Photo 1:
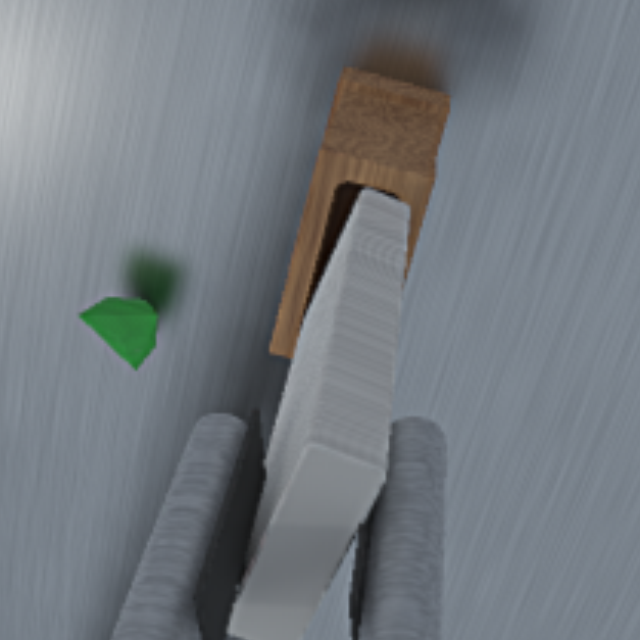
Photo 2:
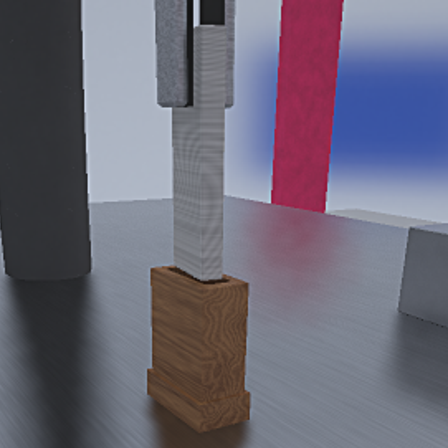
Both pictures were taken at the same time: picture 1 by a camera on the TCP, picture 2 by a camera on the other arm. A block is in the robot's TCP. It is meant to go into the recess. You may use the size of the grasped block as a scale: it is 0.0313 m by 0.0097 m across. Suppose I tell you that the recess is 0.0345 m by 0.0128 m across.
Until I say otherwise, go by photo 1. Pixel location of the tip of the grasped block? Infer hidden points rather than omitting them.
(355, 267)
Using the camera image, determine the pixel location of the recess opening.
(348, 269)
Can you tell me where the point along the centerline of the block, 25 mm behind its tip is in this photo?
(343, 324)
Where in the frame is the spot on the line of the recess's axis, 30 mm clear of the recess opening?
(332, 339)
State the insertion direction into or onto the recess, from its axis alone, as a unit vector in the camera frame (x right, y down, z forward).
[-0.01, -0.33, 0.94]
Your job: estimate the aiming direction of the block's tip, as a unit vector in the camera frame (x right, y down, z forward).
[-0.01, -0.33, 0.94]
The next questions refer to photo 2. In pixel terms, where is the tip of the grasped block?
(197, 272)
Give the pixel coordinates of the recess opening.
(197, 274)
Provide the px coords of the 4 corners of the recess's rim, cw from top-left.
(164, 268), (189, 265), (233, 281), (206, 285)
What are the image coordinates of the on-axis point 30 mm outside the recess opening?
(198, 200)
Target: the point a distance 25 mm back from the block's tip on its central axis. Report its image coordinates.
(197, 210)
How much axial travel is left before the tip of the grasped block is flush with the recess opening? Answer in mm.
1.4 mm
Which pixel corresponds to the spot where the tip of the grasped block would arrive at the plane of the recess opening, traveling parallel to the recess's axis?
(197, 275)
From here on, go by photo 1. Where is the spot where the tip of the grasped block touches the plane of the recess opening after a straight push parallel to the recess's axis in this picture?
(356, 264)
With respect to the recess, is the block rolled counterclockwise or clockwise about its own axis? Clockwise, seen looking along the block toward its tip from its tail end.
clockwise
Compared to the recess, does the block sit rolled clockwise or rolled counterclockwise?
clockwise
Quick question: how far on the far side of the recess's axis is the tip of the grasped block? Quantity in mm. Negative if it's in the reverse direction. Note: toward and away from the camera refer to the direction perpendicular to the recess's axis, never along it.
-1.4
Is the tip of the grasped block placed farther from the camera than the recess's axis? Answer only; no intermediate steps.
no
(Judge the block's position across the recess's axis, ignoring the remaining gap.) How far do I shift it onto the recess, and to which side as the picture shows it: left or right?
1.1 mm to the left
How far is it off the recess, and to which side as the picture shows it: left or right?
1.1 mm to the right
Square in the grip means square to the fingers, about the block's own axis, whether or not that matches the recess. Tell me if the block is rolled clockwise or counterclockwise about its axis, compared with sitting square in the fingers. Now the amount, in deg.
25° clockwise
